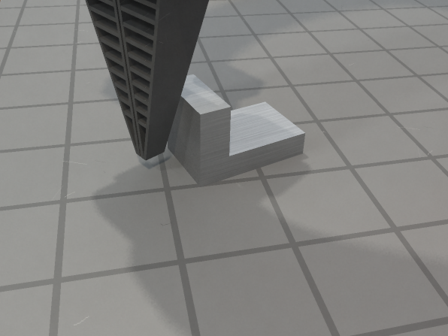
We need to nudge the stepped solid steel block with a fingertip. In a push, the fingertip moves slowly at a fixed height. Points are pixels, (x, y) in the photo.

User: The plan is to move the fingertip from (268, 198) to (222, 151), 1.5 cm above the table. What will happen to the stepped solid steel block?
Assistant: It slides, and turns clockwise by about 20° (seen from above).
